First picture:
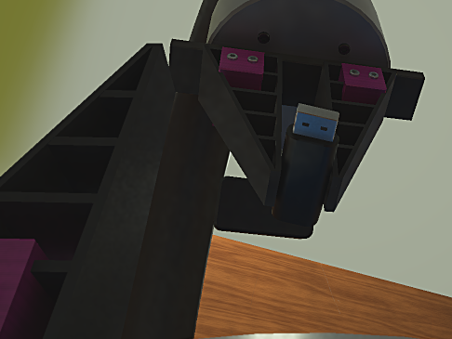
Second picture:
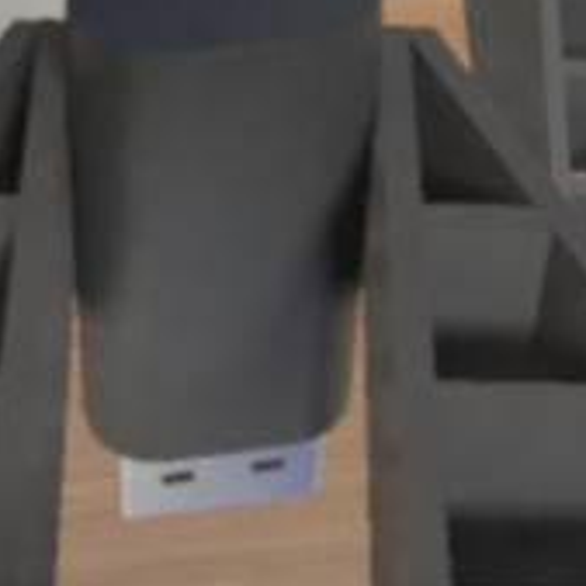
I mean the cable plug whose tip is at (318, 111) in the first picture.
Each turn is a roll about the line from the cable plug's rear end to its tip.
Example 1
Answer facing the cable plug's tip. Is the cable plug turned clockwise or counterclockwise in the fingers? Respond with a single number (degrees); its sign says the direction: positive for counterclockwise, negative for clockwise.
-11

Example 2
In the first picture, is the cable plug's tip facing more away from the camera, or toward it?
toward
